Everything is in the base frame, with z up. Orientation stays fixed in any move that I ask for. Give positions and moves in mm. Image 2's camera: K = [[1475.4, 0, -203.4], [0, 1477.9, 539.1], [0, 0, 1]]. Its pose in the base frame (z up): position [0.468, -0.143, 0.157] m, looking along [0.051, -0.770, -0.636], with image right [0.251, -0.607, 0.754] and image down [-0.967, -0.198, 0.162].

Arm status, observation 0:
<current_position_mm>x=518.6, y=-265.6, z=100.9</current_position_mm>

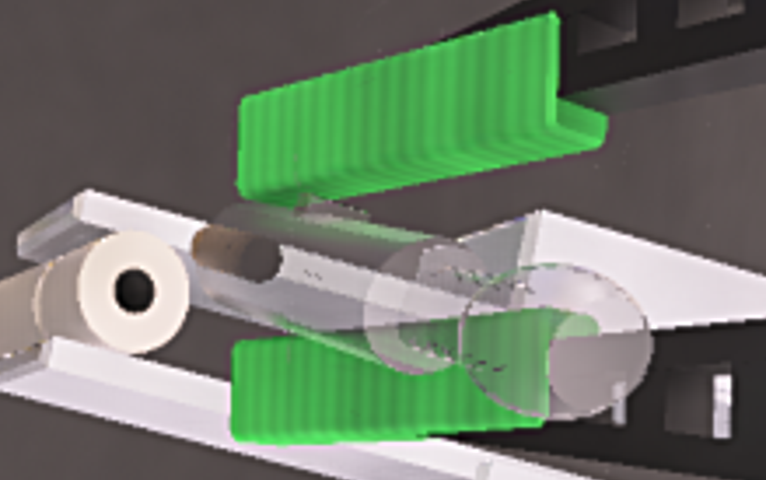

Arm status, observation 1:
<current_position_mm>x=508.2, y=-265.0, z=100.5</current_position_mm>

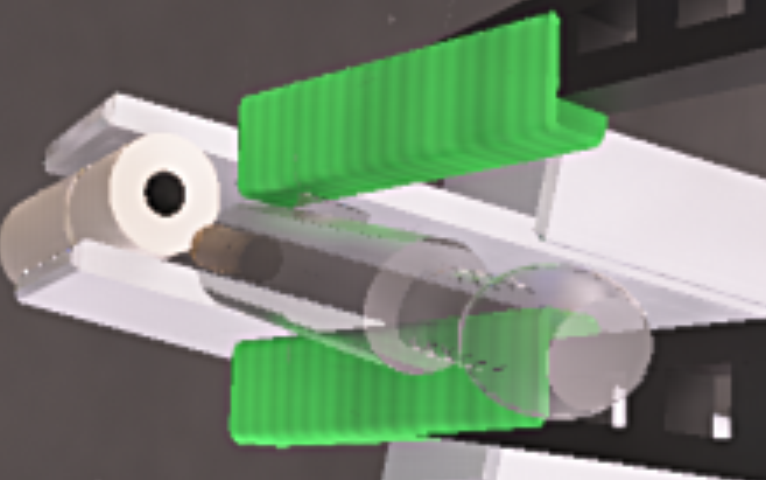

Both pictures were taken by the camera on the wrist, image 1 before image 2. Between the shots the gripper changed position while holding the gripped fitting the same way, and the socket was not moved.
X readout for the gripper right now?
508.2 mm

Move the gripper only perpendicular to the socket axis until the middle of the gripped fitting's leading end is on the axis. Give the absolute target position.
x=513.6, y=-262.2, z=98.4
